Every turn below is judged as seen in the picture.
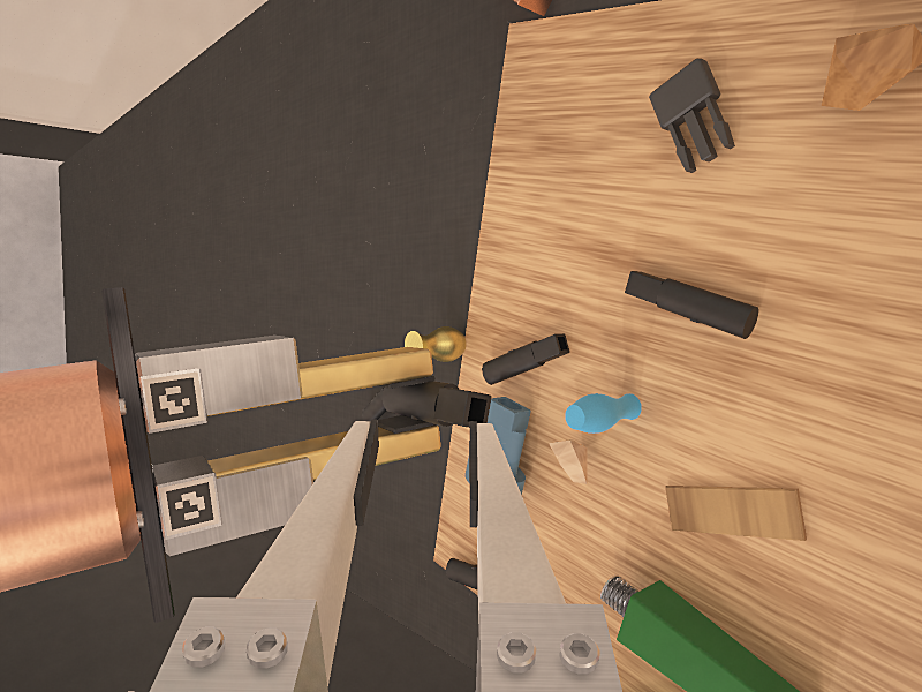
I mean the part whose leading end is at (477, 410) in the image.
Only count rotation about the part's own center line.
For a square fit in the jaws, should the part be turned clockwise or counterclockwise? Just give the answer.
Counterclockwise
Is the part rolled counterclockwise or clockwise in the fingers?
Clockwise
